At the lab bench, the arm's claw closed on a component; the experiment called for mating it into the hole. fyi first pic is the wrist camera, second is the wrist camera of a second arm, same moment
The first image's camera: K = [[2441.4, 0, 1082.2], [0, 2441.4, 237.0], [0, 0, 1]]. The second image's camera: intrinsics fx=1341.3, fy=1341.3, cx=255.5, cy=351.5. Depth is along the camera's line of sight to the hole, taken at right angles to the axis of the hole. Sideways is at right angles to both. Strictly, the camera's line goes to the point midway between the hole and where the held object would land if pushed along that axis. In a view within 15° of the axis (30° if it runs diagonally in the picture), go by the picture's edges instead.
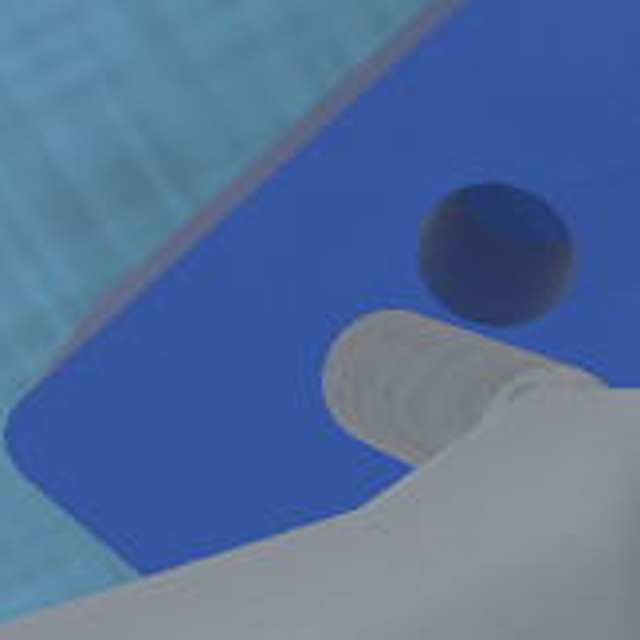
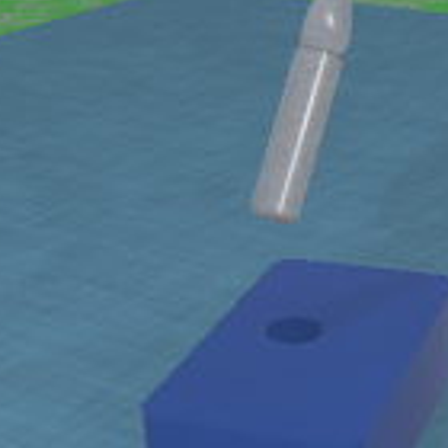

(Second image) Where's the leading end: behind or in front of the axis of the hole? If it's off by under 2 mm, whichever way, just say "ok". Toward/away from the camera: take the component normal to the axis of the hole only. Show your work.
The second image: leading end at [272, 218], hole at [294, 329]
The first image: leading end at [386, 375], hole at [495, 255]
Let g be the gap along the axis, d the offset away from the second image's camera, and s the offset to the right in the second image
s ≈ -3.8 mm
In the second image it looks 22.1 mm out along the axis: 0.9 g + 0.43 d = 22.1
In the first image it looks 10.8 mm out along the axis: 0.4 g - 0.92 d + 0.06 s = 10.8
Solving: g = 25.1 mm, d = -1.1 mm
=> ok
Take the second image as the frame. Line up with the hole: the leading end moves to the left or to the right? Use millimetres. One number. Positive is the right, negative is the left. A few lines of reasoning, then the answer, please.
Leading end at [272, 218], hole at [294, 329]
Gap along the axis ≈ 25.1 mm
Pushed straight in, it lands at [276, 333]
Its miss has a component of 18.2 px to the left
Scale that way ≈ 4.84 px/mm
Offset = 18.2 / 4.84 = 3.8 mm
=> 3.8
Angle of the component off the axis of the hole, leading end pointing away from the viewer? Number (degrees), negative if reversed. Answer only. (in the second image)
-27
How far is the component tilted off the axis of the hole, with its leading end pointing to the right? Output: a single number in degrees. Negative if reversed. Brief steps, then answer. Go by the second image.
Leading end at [272, 218]
30 mm back along its center line: [314, 73]
If it were straight, that would be at [266, 68]
The difference has a component of 48.0 px to the right
At about 5.19 px/mm, that's 48.0 / 5.19 = 9.2 mm
Its rear end leans asin(9.2 / 30) = 18° that way, so its leading end points to the left
=> -18
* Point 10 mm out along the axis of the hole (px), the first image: [475, 303]
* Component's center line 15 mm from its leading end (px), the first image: [454, 404]
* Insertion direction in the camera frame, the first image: [-0.07, -0.36, 0.93]
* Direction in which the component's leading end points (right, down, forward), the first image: [-0.54, -0.08, 0.84]
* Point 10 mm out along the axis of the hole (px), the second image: [293, 285]
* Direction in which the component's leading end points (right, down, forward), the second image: [-0.28, 0.96, -0.01]
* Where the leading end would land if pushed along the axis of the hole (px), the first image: [446, 248]
